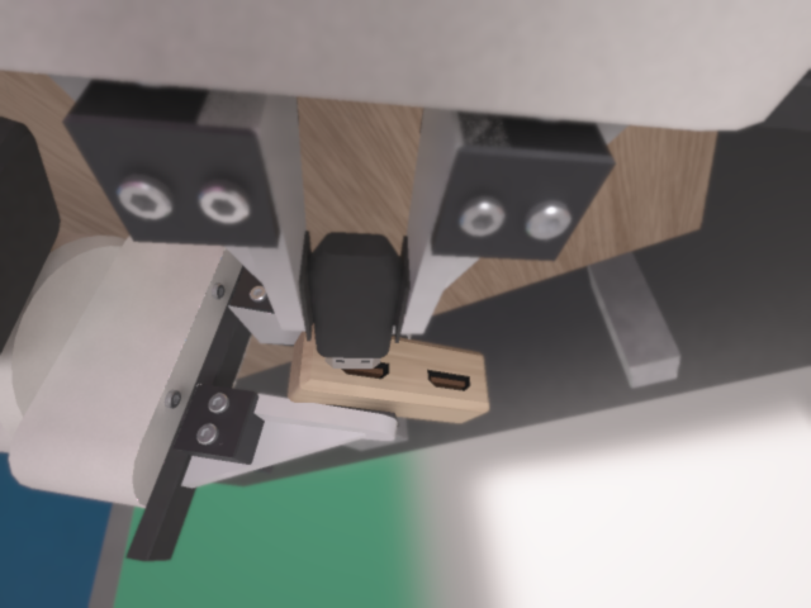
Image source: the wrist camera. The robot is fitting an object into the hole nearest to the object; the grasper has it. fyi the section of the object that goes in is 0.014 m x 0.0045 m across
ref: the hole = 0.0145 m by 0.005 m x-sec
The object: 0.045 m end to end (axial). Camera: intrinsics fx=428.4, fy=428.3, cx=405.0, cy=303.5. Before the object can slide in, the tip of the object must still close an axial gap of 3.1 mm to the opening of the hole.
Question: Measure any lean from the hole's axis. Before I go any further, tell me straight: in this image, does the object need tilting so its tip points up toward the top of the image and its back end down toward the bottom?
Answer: Yes

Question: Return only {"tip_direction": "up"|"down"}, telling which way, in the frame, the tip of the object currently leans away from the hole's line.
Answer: {"tip_direction": "down"}

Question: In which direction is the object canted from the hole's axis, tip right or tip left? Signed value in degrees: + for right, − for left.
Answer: 19

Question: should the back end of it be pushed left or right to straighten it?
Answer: right

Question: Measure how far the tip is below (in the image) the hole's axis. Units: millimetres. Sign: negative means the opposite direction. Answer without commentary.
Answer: -0.1

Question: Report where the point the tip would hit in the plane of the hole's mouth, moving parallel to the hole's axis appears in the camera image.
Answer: (348, 365)

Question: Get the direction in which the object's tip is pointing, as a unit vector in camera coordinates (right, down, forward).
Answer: [-0.12, 0.56, 0.82]

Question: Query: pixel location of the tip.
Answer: (352, 361)

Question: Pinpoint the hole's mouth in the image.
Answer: (364, 368)
